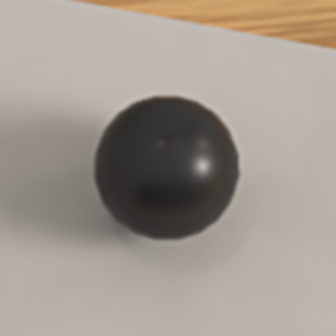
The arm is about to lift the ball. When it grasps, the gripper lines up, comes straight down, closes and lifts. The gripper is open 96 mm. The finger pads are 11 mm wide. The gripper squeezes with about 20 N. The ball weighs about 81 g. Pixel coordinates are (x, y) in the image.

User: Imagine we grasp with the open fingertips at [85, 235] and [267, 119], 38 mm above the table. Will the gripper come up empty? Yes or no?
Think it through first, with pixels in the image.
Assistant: Way in: clear.
The fingers overlap it by 25 mm from their tips.
Width at the pads: 61 mm
Once gripped, the pads press on it about 10° from head-on.
Weight: about 81 g
Center of mass: [166, 168], 8 mm horizontally from the middle of where it's gripped
The pads can hold that.
Answer: No
